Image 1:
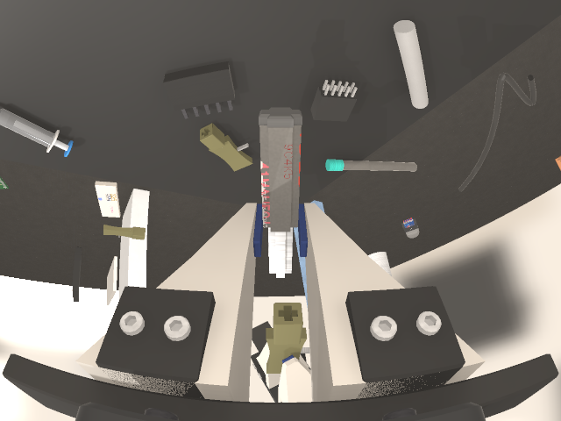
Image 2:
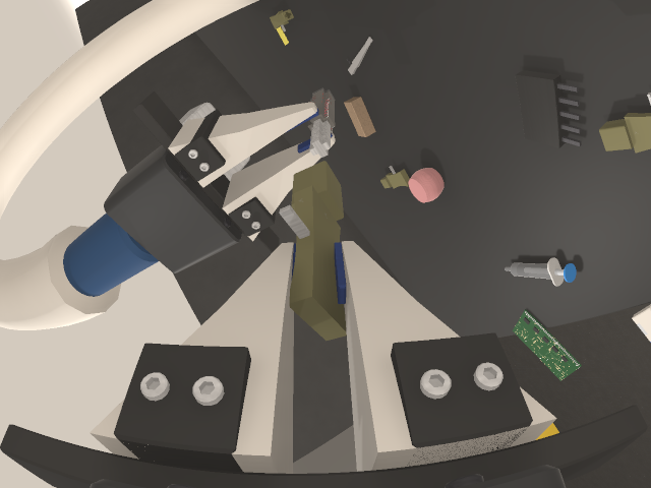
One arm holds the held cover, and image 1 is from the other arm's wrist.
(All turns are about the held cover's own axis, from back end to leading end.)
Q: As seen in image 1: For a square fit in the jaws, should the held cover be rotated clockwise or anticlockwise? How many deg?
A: anticlockwise, 26.7 degrees
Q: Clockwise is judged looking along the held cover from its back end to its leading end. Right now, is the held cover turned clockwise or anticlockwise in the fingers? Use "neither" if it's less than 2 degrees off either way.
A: anticlockwise
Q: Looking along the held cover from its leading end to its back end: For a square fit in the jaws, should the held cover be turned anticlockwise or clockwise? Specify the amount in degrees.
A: anticlockwise, 26.7 degrees
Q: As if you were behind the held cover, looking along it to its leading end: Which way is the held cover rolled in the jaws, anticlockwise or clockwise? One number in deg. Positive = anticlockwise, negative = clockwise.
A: 26.7
